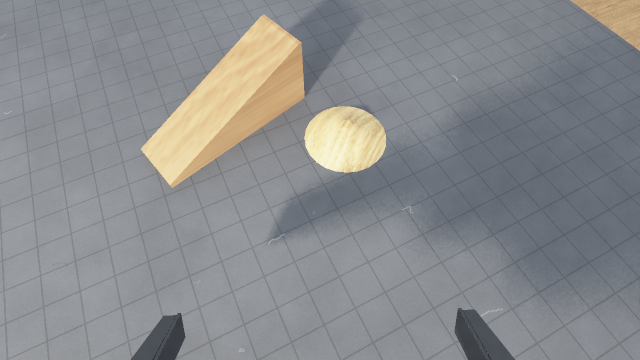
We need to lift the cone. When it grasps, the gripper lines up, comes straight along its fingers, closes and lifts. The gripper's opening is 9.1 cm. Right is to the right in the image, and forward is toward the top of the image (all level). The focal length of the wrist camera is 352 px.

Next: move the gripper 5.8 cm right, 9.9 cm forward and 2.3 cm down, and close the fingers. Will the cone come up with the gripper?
No.

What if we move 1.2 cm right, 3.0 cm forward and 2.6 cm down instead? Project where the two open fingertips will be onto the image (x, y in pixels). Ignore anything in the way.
(244, 259) and (451, 255)

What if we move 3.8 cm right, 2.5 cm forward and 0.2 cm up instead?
(299, 249) and (547, 245)

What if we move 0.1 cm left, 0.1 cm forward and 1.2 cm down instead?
(191, 325) and (440, 320)

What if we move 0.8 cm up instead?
(174, 321) and (464, 315)

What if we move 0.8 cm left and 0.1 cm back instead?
(159, 326) and (432, 321)
